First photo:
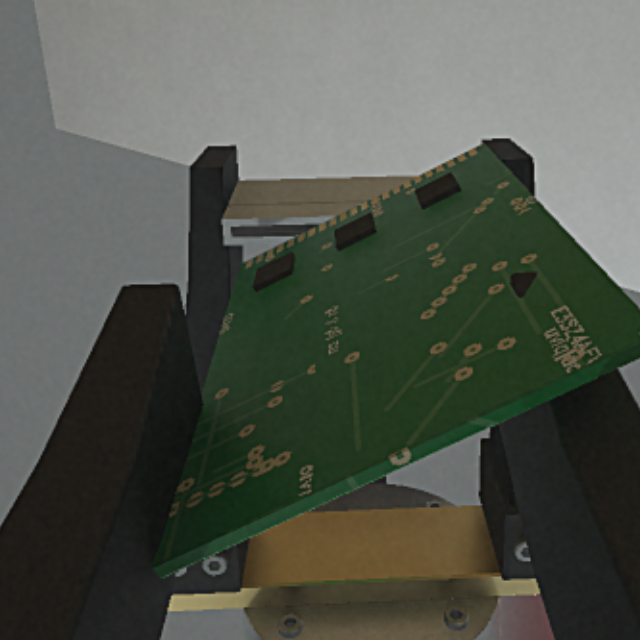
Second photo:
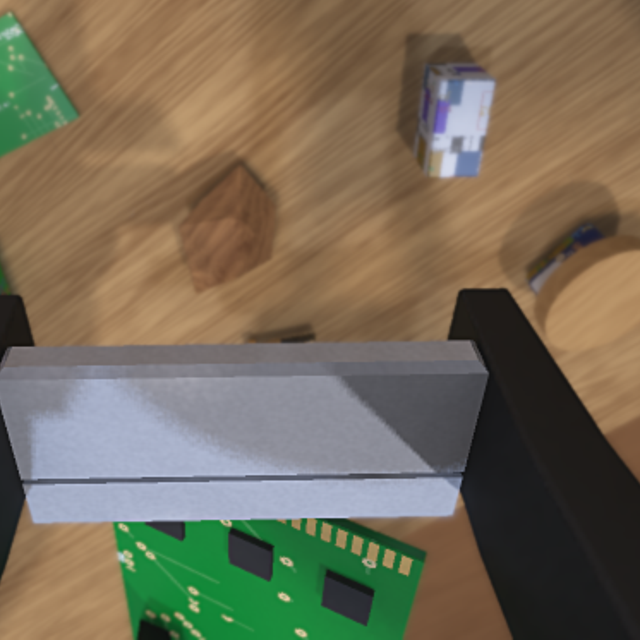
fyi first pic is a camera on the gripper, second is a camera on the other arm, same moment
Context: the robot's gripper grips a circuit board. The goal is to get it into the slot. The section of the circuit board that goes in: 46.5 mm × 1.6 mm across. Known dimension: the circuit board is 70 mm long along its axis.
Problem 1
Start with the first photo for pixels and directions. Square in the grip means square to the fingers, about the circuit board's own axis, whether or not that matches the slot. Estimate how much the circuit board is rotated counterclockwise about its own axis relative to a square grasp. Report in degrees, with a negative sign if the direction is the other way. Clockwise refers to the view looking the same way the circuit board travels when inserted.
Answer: 26
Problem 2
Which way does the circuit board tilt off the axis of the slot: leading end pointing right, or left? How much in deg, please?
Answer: left, 1°
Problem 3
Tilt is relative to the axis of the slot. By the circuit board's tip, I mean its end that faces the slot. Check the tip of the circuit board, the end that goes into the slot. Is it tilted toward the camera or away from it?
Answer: Away from it
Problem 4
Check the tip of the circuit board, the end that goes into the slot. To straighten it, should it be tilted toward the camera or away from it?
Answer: Toward the camera
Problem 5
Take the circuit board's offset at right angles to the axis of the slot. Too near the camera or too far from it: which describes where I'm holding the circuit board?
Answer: Too near the camera.
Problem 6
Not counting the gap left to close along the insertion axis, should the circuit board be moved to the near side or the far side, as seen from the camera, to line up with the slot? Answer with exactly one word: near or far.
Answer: far
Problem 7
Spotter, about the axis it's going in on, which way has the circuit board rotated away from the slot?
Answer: Counterclockwise
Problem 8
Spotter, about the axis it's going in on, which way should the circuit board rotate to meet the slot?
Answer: Clockwise
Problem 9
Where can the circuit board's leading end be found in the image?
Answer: [362, 208]
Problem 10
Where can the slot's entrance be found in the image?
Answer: [364, 228]
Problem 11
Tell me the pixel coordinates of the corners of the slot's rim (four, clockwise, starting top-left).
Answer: [230, 226], [497, 218], [497, 229], [231, 237]
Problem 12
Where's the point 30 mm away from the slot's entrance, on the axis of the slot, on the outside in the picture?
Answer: [372, 305]
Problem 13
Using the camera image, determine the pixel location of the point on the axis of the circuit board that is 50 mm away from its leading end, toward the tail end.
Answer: [383, 347]
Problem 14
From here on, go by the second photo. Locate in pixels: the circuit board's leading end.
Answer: [247, 482]
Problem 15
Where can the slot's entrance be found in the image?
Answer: [243, 501]
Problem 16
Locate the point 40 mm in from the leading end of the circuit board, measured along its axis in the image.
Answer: [245, 634]
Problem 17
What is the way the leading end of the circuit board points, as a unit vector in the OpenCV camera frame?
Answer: [0.01, -0.83, -0.55]
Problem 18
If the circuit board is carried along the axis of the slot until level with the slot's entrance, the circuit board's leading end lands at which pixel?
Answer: [247, 469]
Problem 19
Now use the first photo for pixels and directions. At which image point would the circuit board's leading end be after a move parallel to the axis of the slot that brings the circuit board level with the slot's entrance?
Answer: [361, 203]
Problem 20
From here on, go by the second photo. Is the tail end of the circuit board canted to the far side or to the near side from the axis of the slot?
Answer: far side
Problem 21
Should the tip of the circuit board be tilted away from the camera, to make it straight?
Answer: Yes
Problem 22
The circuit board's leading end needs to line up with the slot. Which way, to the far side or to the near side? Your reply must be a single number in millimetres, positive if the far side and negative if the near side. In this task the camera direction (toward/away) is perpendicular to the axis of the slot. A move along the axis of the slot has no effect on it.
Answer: -4.7
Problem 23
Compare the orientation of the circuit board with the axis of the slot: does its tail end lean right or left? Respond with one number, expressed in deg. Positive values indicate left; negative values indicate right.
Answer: 1
